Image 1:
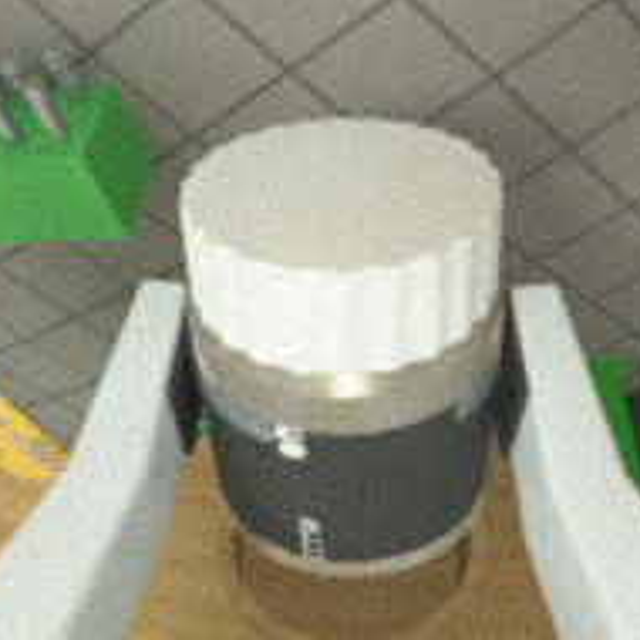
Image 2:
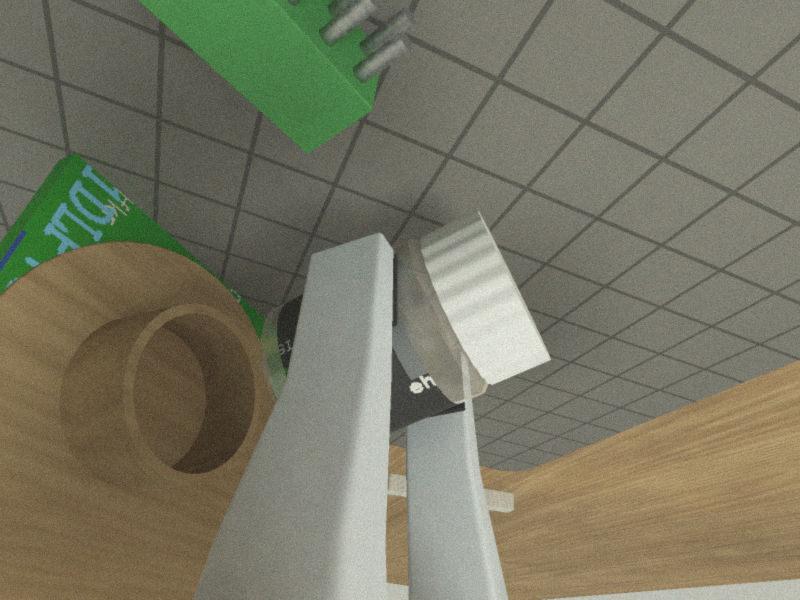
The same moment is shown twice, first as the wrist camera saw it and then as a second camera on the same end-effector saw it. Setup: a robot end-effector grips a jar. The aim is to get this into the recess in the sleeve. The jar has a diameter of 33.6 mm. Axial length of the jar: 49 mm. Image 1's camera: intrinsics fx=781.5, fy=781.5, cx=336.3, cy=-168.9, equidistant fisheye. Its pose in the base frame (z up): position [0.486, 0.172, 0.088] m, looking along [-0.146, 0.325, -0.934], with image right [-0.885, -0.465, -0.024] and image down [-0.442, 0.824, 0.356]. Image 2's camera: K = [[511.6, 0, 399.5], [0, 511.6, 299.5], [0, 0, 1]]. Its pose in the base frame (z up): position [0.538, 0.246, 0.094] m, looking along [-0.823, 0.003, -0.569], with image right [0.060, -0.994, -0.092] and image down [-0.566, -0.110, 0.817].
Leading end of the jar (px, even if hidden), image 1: [353, 485]
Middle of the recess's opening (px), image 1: [351, 539]
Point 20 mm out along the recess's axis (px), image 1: [353, 501]
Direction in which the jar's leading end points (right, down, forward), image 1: [0.04, 1.00, 0.06]
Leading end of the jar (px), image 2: [304, 381]
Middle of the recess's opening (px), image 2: [202, 390]
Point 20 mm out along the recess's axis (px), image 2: [270, 382]
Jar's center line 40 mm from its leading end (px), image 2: [473, 302]
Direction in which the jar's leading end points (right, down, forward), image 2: [-0.87, 0.43, 0.23]
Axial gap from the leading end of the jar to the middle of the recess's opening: 29.3 mm
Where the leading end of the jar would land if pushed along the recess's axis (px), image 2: [201, 394]
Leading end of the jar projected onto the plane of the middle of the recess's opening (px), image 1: [351, 544]
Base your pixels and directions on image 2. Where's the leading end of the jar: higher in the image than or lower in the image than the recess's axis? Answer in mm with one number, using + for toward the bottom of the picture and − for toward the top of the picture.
0.8
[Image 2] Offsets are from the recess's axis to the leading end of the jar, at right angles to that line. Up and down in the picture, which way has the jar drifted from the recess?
Down
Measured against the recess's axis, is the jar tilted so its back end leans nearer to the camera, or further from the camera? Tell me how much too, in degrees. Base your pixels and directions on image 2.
Further, 7 deg
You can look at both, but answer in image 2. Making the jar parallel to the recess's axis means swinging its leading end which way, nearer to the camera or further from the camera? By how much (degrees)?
Further, 7 deg
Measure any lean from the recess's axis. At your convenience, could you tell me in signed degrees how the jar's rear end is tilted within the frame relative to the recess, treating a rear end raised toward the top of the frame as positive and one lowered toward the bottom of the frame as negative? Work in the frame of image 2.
+16°
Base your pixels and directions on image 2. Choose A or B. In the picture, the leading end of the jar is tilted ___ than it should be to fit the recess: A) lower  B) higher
A
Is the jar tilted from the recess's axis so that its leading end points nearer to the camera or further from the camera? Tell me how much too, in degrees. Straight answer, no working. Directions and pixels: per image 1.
Nearer, 17 deg
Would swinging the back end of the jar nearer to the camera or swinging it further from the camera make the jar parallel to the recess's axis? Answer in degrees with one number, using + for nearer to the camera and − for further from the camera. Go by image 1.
17
